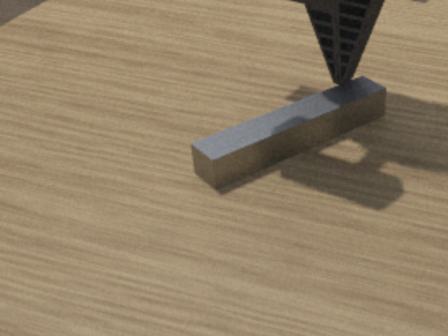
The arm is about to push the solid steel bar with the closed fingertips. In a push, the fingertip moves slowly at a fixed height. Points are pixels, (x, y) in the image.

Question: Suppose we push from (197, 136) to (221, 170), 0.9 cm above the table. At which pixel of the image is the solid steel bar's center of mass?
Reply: (295, 128)

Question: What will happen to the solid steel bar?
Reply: It slides, and turns counterclockwise by about 20° (seen from above).
